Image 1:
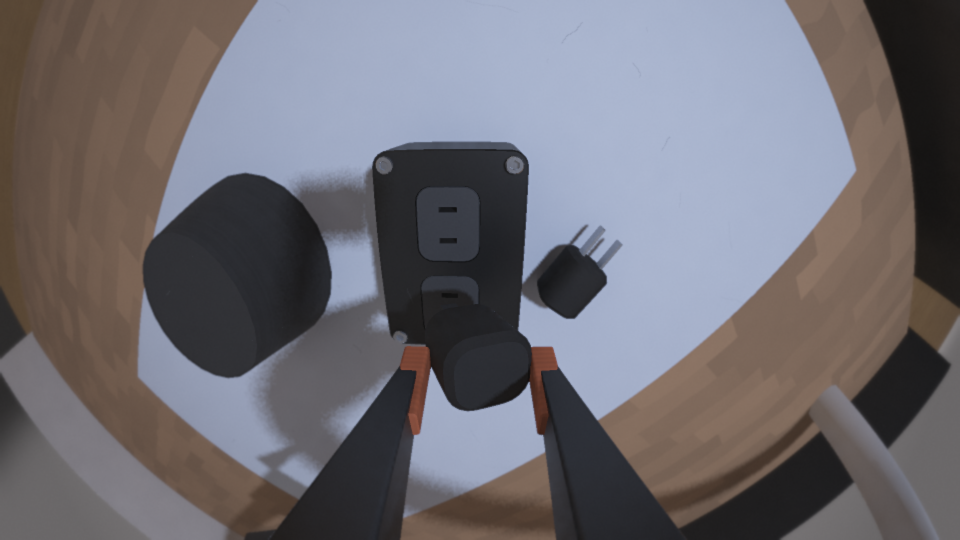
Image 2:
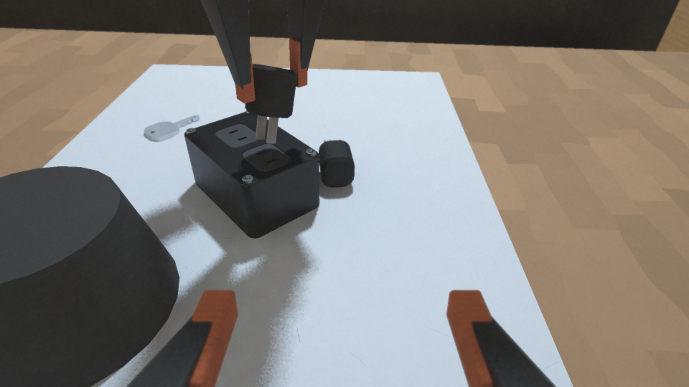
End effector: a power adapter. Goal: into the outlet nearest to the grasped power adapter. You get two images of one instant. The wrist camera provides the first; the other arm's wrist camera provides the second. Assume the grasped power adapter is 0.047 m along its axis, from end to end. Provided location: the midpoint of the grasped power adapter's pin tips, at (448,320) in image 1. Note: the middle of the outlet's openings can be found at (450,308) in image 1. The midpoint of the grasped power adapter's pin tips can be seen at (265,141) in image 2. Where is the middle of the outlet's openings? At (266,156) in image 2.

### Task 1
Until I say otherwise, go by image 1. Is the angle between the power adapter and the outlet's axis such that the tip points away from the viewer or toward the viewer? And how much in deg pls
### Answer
16 degrees away
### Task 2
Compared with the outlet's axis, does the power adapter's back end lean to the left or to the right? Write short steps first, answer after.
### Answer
Tip at (448,320)
30 mm back along its center line: (473,351)
If it were straight, that would be at (440,368)
The difference has a component of 28.8 px to the right
At about 3.01 px/mm, that's 28.8 / 3.01 = 9.6 mm
Its back end leans asin(9.6 / 30) = 19° that way, so its tip points to the left
Answer: Right
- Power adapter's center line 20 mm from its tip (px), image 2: (268,111)
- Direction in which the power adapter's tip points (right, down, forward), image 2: [-0.16, 0.96, 0.24]
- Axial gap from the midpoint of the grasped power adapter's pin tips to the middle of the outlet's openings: 10.7 mm
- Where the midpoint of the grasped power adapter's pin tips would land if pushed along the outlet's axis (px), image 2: (266,155)
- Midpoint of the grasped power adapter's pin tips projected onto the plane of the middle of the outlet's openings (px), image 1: (451,306)
